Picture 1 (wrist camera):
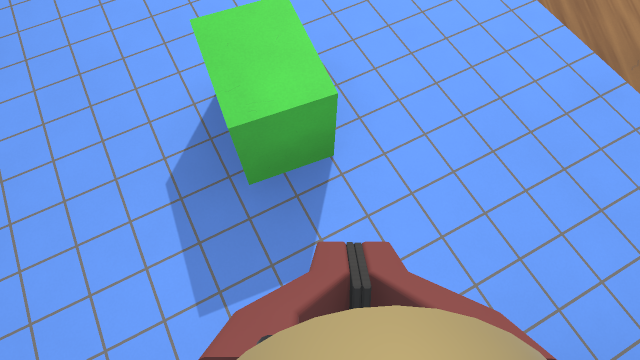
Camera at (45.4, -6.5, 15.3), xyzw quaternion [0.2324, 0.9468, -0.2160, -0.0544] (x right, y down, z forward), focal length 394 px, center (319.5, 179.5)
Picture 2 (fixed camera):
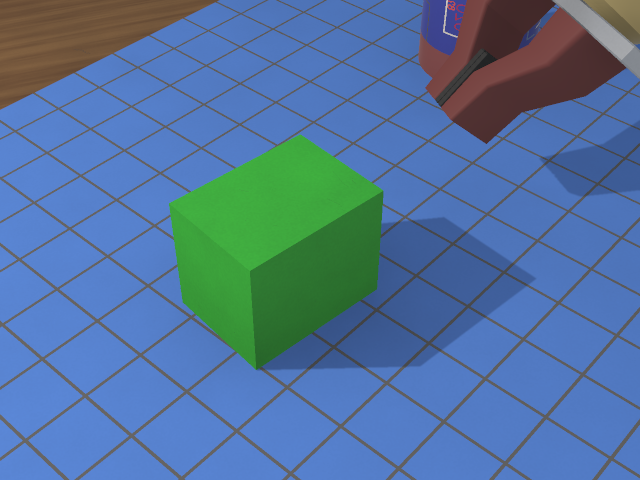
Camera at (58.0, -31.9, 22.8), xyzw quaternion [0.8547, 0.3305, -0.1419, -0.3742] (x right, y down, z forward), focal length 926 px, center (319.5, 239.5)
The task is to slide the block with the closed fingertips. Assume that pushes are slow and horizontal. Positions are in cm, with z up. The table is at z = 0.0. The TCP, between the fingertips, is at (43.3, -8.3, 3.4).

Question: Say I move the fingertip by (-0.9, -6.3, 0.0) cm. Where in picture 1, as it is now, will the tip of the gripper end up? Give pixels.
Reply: (287, 110)

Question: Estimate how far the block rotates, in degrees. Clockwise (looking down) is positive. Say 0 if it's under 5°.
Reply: 0
